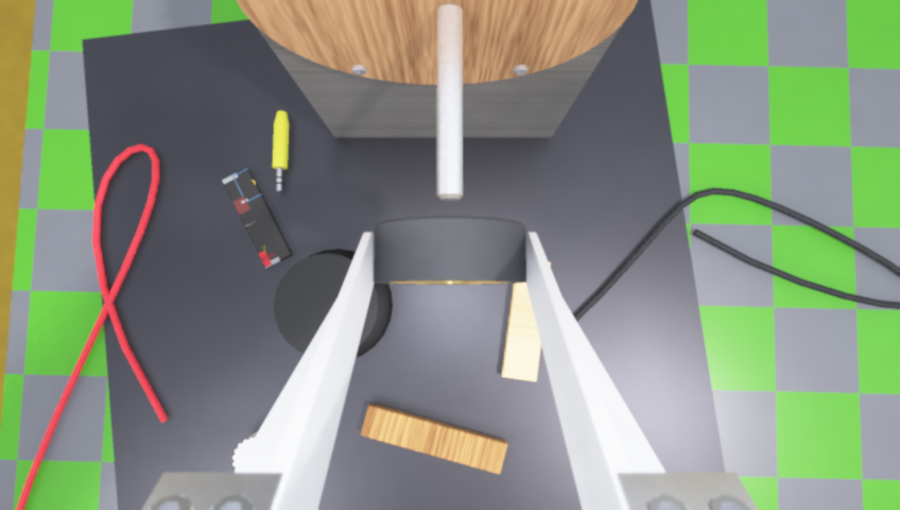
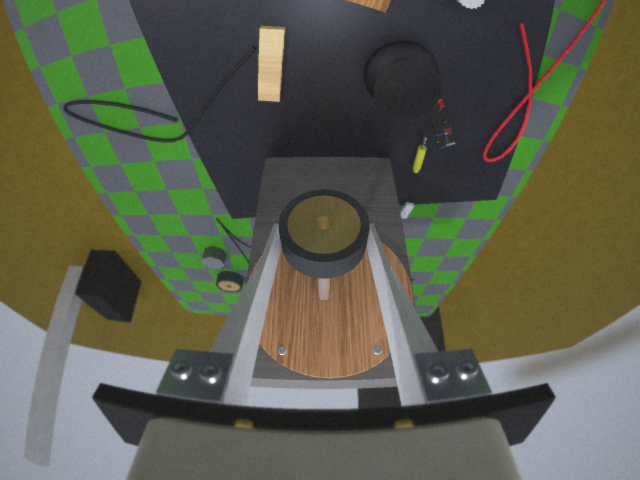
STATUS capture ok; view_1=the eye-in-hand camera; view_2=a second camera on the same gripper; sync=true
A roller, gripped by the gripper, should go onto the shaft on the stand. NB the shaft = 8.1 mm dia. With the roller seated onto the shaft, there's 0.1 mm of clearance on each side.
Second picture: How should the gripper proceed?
It's lined up and straight, so push it straight on.
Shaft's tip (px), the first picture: (449, 199)
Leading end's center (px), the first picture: (449, 226)
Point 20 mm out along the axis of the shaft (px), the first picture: (449, 264)
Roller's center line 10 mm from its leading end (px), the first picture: (449, 258)
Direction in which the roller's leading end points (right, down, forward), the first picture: [0.00, -1.00, 0.08]
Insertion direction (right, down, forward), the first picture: [0.00, -1.00, 0.08]
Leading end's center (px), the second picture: (323, 242)
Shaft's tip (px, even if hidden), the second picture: (323, 250)
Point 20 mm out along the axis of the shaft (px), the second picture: (323, 229)
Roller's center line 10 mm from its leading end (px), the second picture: (323, 231)
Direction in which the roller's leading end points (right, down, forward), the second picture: [0.00, 0.58, 0.82]
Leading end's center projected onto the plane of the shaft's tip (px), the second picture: (323, 250)
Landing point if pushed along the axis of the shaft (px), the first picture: (449, 199)
